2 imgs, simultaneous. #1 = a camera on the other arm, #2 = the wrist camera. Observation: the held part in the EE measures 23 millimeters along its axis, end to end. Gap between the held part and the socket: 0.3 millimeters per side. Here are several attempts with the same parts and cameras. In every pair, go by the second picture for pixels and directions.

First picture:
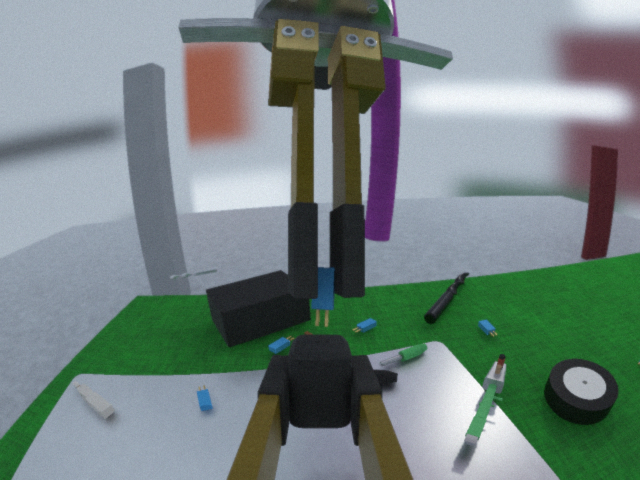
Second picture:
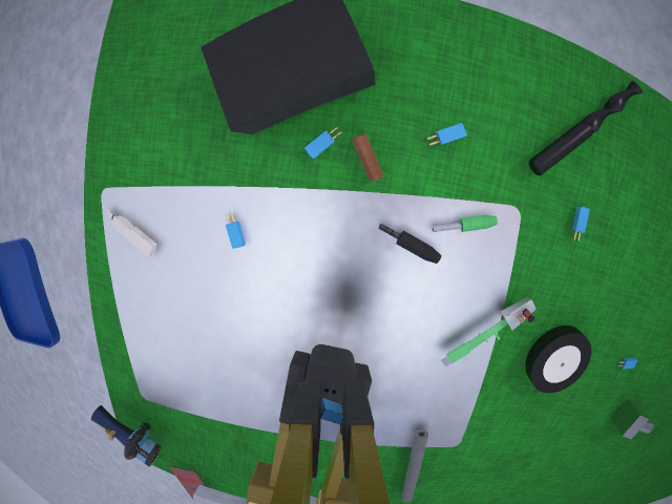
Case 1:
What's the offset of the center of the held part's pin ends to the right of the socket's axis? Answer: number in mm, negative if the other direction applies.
-0.7
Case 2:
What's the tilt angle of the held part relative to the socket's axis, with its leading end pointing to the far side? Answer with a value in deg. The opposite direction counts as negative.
9
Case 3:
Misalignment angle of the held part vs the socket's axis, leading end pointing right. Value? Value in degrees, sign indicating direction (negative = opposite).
-5
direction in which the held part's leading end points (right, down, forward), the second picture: [-0.10, 0.18, 0.98]
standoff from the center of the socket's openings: 7.1 mm

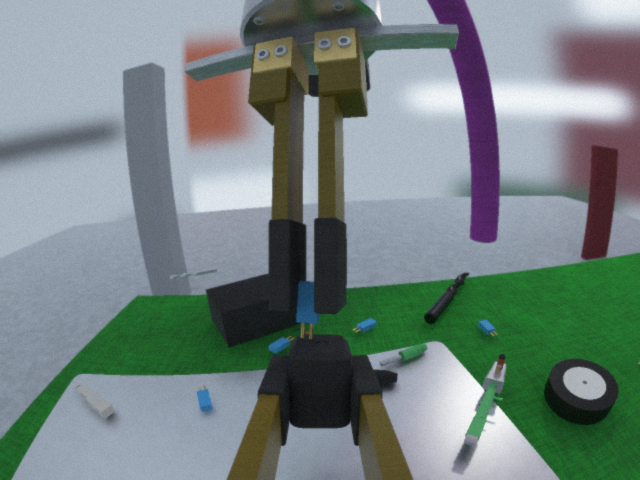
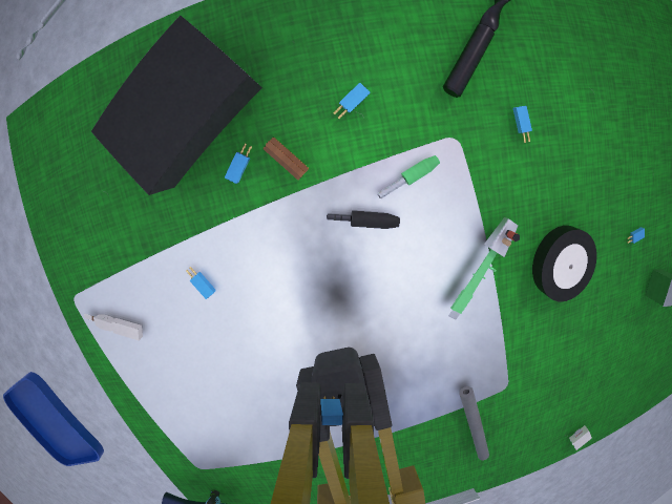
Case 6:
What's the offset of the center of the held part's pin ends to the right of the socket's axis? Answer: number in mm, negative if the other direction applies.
-6.3
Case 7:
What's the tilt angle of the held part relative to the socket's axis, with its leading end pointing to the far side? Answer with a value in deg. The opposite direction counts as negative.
0
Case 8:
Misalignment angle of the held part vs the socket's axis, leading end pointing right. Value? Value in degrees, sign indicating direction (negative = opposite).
-4
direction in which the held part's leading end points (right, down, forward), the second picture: [-0.08, 0.04, 1.00]
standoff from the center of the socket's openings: 1.4 mm

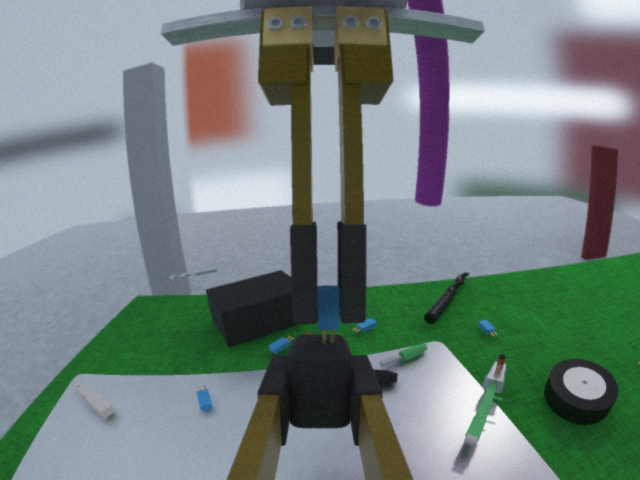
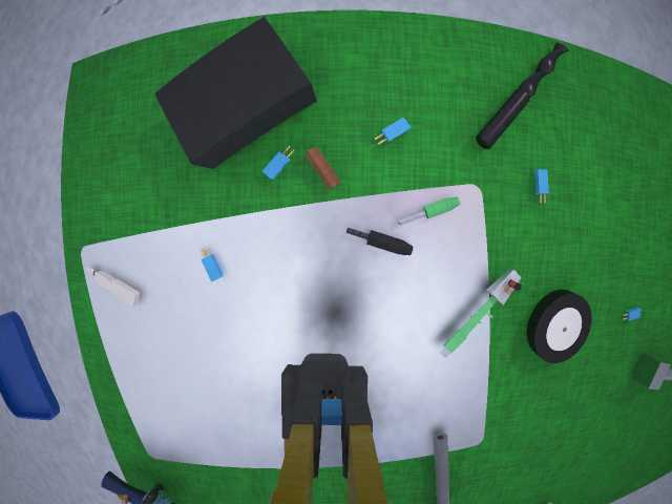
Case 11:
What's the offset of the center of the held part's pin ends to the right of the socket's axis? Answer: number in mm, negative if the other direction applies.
2.4
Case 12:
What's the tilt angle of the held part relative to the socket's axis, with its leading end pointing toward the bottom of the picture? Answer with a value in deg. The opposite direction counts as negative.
-9
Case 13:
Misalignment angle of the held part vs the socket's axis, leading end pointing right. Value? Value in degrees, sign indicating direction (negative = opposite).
1
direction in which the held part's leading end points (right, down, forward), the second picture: [-0.01, 0.03, 1.00]
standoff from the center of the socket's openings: 0.3 mm

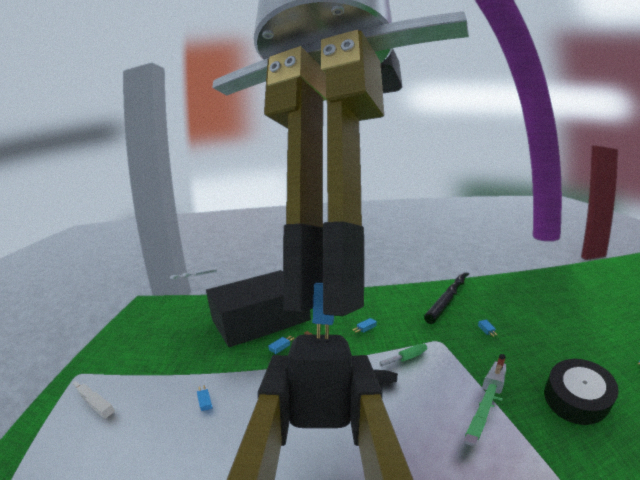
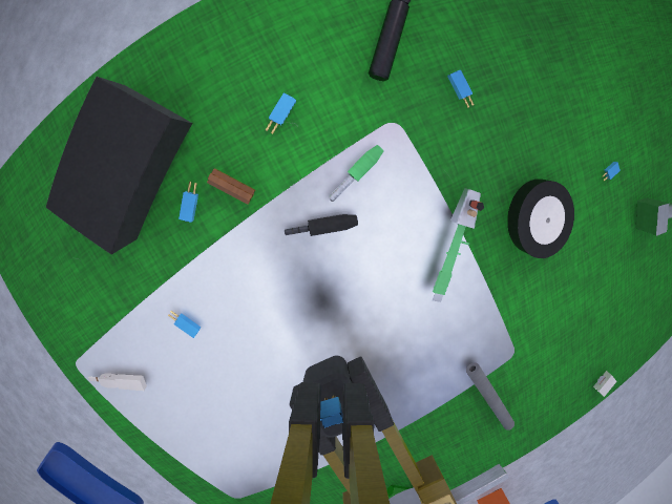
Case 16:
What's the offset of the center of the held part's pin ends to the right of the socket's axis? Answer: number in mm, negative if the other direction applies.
-2.1
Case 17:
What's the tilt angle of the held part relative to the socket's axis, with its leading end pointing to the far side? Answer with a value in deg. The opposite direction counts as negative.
0
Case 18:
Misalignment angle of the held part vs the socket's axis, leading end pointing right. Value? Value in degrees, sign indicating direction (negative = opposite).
-3
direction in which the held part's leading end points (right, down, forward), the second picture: [-0.05, 0.03, 1.00]
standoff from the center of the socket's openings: 0.3 mm

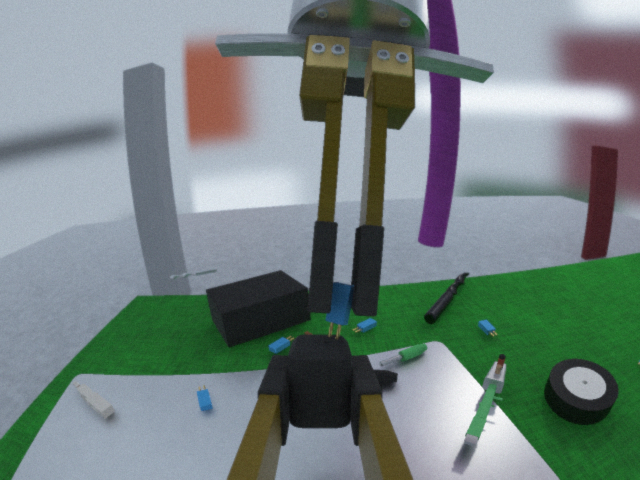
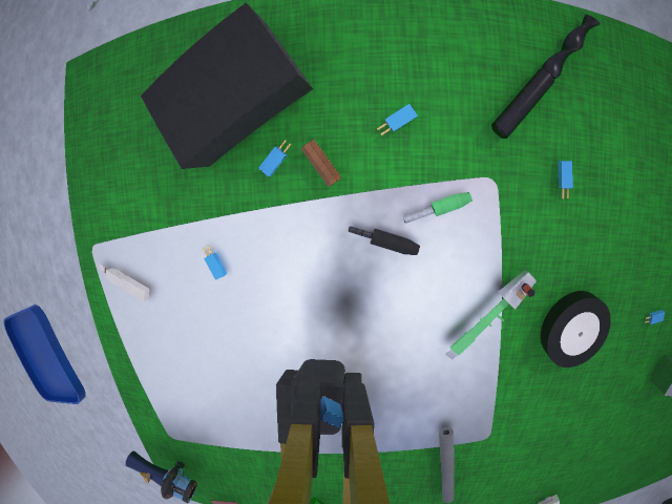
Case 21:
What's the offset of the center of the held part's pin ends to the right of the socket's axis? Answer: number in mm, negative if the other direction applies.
3.2
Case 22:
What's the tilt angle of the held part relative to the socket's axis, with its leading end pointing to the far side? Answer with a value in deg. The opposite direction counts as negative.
3
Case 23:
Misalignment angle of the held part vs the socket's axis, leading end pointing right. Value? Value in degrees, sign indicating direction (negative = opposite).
-11
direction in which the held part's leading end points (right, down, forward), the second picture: [-0.12, 0.06, 0.99]
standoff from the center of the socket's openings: 0.6 mm

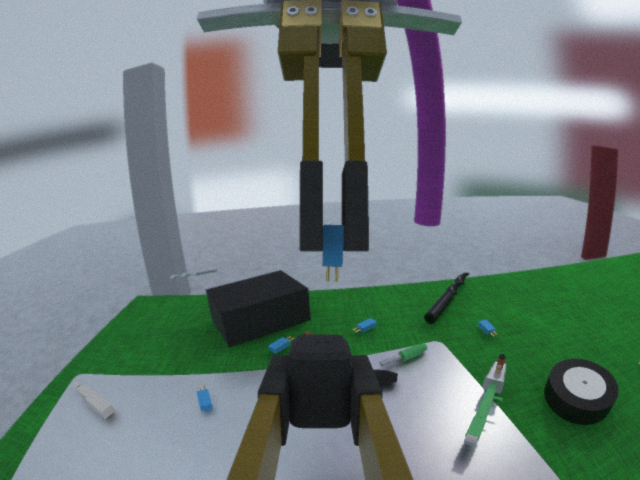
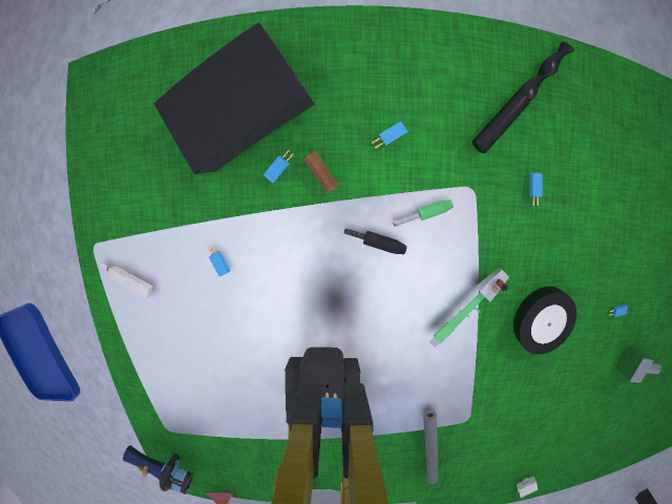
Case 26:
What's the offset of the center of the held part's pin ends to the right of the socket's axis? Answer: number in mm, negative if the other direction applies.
3.7
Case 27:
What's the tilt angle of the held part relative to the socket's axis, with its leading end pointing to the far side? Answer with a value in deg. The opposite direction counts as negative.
-9
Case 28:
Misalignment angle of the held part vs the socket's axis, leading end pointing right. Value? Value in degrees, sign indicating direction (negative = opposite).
-2
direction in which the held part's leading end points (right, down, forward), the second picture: [-0.02, -0.11, 0.99]
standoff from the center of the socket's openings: 23.7 mm
